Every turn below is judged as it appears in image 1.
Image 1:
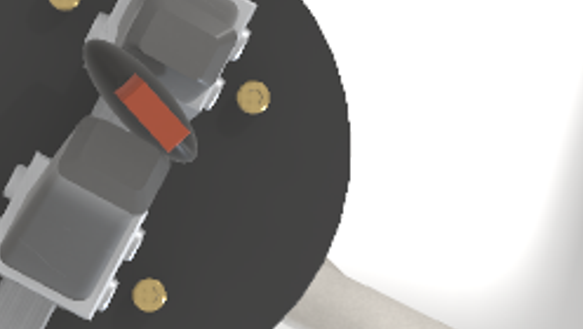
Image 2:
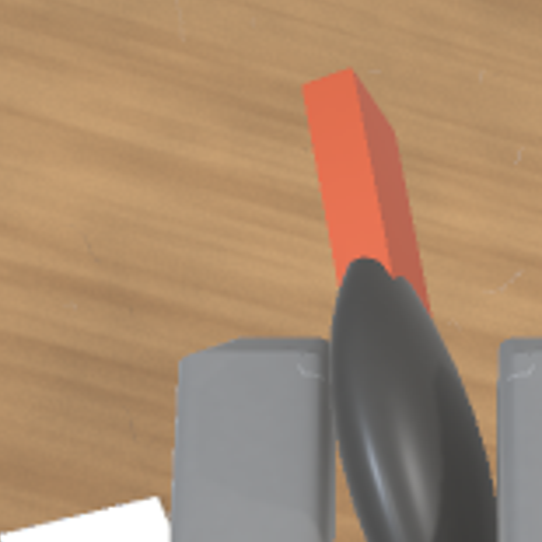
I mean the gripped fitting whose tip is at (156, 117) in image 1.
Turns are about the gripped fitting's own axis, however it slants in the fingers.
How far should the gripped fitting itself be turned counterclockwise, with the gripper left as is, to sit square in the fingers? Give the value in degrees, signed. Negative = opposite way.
+18.8
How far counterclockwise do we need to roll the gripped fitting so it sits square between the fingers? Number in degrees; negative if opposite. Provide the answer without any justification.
+18.8
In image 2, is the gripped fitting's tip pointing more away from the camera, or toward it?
away
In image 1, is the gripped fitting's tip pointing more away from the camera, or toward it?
toward
